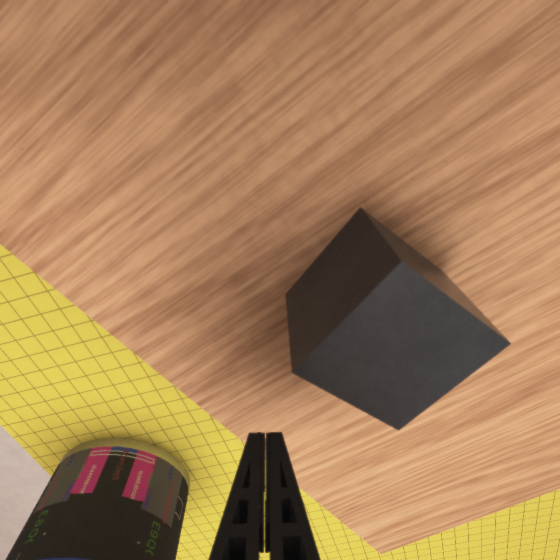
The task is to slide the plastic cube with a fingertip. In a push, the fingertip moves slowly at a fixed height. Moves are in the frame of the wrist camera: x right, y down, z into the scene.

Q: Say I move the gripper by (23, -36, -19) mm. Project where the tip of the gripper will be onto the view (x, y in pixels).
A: (333, 364)

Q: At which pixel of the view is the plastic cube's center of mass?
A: (378, 314)

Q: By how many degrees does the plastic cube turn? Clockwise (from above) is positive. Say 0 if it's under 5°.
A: 18

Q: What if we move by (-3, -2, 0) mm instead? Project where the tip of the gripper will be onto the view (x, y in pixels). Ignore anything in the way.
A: (257, 441)

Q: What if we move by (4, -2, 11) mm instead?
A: (276, 429)
